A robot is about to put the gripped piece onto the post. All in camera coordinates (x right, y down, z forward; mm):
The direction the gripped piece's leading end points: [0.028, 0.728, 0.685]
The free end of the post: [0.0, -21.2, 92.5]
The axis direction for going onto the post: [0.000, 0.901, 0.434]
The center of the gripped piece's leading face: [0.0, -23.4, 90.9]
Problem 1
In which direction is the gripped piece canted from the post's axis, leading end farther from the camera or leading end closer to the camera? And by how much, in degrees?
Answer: 18 deg farther
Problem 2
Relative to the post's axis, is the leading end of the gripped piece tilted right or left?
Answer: Right
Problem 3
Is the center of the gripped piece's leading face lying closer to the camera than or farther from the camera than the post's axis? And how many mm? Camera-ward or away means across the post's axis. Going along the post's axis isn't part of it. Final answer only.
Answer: 0.5 mm closer
